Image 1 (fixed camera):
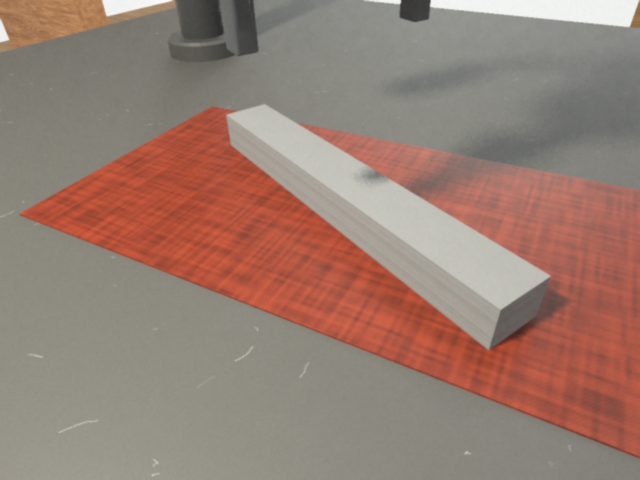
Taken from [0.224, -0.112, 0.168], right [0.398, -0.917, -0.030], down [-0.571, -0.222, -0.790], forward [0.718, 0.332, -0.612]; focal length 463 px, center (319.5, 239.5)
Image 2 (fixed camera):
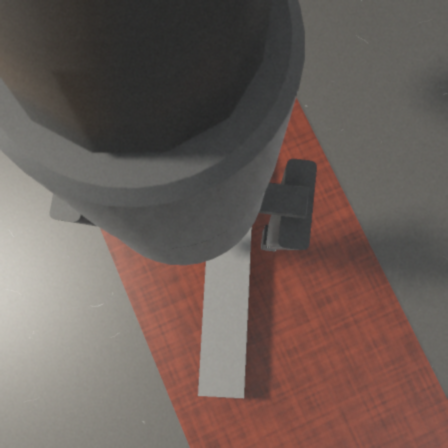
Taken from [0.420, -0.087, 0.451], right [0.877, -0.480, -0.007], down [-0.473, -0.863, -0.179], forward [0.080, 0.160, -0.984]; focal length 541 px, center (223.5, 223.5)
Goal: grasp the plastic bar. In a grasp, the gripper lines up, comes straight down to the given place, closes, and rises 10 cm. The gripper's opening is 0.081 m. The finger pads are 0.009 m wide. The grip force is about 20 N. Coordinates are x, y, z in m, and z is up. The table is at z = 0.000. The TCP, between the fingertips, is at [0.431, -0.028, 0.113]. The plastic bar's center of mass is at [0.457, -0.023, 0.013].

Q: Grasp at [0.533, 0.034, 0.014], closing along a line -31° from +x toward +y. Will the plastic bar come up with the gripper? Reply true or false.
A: false
